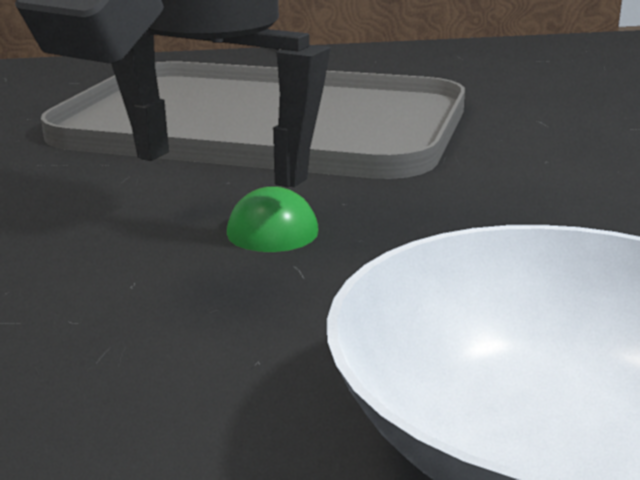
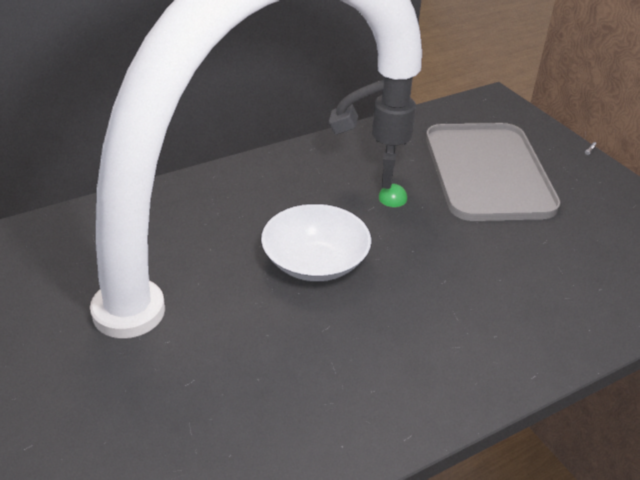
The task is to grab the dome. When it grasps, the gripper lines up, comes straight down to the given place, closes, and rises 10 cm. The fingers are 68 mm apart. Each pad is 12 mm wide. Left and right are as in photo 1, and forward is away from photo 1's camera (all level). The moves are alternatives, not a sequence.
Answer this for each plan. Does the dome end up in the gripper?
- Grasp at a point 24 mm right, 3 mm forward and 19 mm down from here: No
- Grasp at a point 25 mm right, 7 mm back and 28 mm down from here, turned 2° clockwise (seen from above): Yes
